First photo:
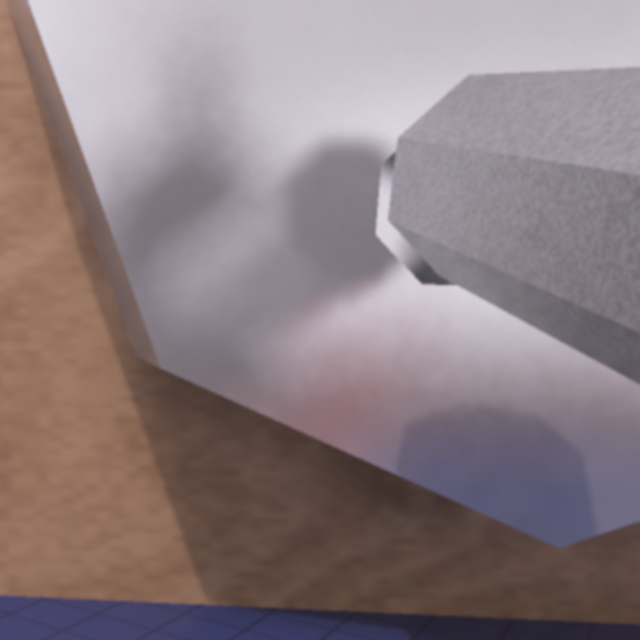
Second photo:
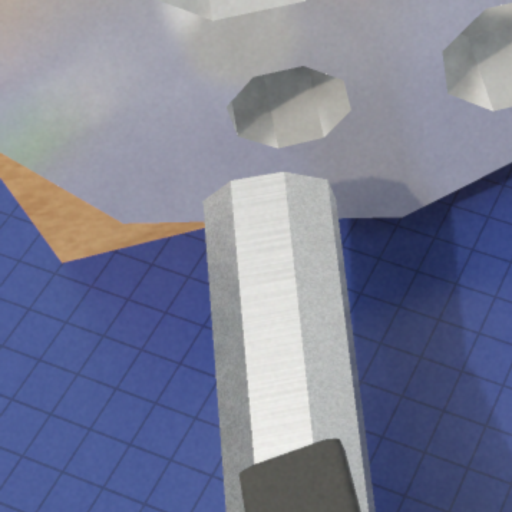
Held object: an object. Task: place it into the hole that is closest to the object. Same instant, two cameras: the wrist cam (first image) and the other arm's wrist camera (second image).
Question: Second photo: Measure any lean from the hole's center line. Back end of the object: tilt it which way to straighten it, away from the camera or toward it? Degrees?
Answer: Toward the camera, 12.2°
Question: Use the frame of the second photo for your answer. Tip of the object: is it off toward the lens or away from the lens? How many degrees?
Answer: Toward the lens, 12.2°
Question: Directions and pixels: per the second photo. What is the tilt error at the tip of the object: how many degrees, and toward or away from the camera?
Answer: 12.2° toward the camera
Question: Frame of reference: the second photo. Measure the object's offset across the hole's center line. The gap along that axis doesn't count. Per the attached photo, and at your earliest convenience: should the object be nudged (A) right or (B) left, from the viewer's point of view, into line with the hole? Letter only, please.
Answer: A
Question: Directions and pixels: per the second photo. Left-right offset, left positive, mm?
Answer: 7 mm
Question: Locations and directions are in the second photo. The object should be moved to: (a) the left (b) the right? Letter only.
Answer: b
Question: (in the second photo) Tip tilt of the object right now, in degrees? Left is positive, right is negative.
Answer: -4.4°
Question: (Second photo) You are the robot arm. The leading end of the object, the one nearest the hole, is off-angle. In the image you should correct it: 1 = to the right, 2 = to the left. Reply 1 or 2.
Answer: 2
